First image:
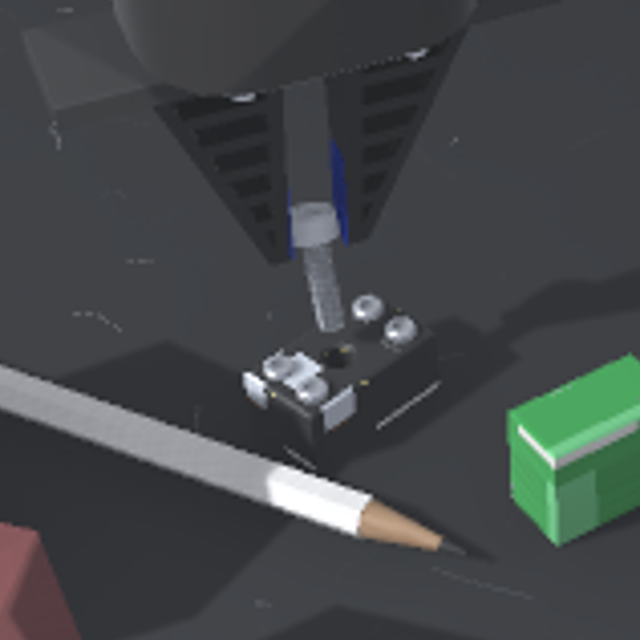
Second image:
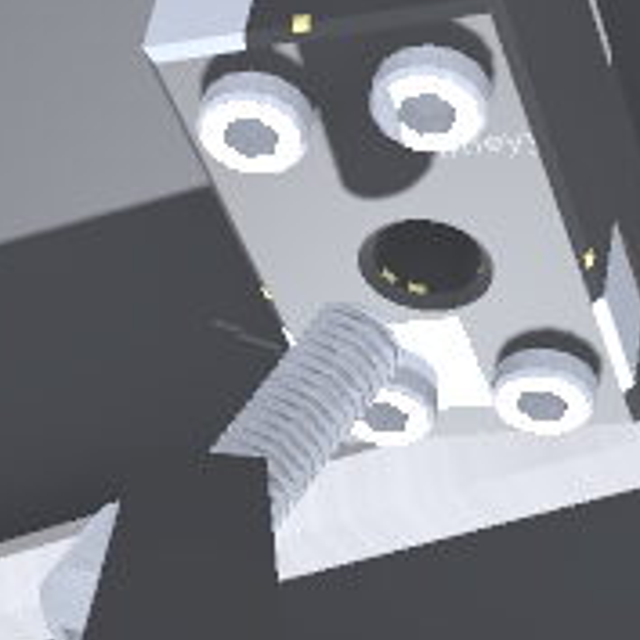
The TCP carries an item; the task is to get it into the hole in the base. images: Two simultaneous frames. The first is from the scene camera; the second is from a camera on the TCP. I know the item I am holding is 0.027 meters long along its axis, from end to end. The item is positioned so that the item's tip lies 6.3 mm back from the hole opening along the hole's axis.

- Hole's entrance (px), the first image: (338, 355)
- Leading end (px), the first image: (331, 326)
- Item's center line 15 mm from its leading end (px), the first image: (318, 262)
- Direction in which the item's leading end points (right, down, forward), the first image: [0.14, 0.91, 0.39]
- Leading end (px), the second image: (362, 336)
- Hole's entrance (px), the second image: (425, 266)
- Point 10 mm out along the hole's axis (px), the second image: (401, 393)
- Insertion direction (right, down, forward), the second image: [0.21, -0.83, 0.51]
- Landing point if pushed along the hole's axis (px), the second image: (378, 258)
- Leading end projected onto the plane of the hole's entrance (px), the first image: (334, 347)
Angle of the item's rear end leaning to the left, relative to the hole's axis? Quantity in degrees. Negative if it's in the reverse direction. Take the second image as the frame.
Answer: 21.0
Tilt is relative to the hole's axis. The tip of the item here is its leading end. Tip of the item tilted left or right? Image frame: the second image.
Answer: Right
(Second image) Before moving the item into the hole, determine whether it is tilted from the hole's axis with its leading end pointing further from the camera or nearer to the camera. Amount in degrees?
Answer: 0.2° further
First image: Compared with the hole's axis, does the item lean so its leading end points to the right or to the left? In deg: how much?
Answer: 4.8° right
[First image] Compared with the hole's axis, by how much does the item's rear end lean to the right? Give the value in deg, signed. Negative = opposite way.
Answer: -4.8
